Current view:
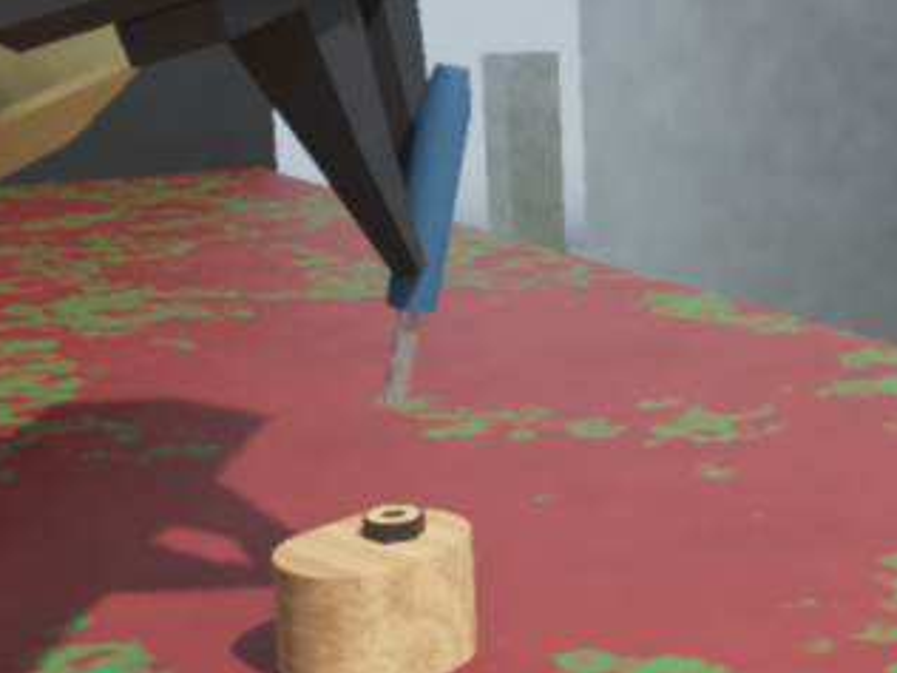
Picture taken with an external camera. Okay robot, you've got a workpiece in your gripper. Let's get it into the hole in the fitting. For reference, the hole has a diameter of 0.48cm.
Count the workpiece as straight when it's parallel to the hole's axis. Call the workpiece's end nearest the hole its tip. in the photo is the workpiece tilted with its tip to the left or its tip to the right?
left
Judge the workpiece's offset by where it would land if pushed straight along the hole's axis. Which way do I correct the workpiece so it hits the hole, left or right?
left
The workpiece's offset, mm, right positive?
1.2 mm
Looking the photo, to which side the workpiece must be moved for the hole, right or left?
Left
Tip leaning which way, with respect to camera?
Away from the camera.
